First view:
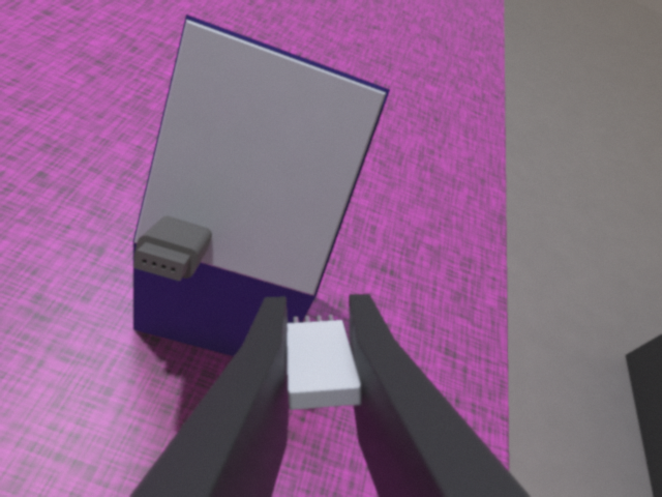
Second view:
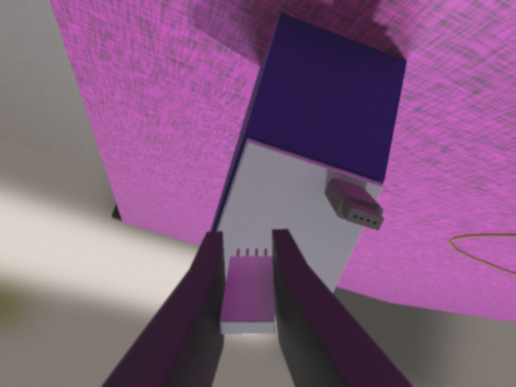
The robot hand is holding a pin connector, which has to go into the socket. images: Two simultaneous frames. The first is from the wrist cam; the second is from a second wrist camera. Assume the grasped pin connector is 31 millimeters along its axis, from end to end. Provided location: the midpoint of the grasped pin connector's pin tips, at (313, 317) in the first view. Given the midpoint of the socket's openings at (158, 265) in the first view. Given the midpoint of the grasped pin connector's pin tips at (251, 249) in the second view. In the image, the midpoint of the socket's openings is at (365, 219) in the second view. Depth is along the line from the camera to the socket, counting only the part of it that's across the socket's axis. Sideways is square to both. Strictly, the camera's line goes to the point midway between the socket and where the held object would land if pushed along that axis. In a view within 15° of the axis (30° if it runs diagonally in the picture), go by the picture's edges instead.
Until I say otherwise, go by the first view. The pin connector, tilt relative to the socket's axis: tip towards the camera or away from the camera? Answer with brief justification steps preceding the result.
Tip at (313, 317)
30 mm back along its center line: (324, 393)
If it were straight, that would be at (316, 400)
The difference has a component of 9.0 px towards the camera
At about 5.61 px/mm, that's 9.0 / 5.61 = 1.6 mm
Its tail end leans asin(1.6 / 30) = 3° that way, so its tip points away from the camera
Answer: Away
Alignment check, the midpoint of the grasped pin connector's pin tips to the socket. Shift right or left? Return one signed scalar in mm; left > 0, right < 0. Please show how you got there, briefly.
Tip at (313, 317), socket at (158, 265)
Gap along the axis ≈ 27.4 mm
Pushed straight in, it lands at (311, 273)
Its miss has a component of 145.2 px right
Scale that way ≈ 3.78 px/mm
Offset = 145.2 / 3.78 = 38.4 mm
Answer: +38.4
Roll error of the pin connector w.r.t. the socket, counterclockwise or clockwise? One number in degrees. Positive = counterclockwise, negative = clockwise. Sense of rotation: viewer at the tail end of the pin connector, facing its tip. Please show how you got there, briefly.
Across its tip, its midline runs from (293, 318) to (332, 316)
Matched to the socket, that would run from (294, 312) to (331, 322)
So it's rolled about 20° counterclockwise
Answer: +20
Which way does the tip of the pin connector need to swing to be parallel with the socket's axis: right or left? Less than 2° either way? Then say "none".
none
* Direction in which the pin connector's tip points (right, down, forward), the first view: [-0.09, -0.26, 0.96]
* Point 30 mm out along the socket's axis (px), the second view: (396, 261)
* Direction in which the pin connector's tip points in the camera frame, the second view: [0.01, -0.37, 0.93]
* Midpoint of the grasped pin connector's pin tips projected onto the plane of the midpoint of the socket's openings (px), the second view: (250, 212)
